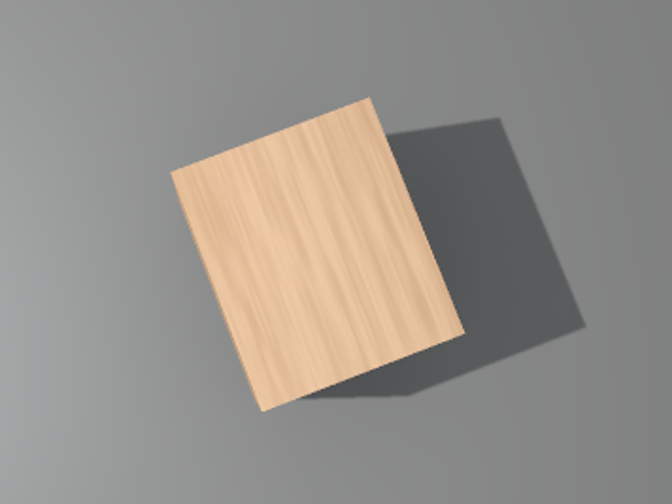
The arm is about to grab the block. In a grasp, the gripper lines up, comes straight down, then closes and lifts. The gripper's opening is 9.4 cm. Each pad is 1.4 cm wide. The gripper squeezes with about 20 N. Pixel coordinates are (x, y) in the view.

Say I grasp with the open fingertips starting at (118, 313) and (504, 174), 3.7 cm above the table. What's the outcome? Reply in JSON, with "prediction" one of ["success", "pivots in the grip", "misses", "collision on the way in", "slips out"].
{"prediction": "success"}
